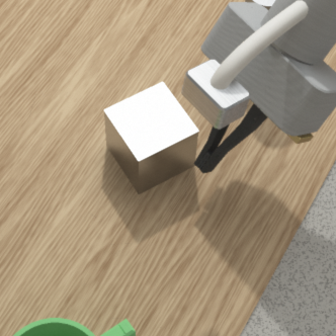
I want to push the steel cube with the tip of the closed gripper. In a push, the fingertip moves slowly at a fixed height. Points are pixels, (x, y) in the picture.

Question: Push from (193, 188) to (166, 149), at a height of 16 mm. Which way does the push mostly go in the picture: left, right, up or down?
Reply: up

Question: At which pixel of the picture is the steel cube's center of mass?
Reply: (150, 138)

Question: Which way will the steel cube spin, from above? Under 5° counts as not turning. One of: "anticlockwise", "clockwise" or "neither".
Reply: anticlockwise
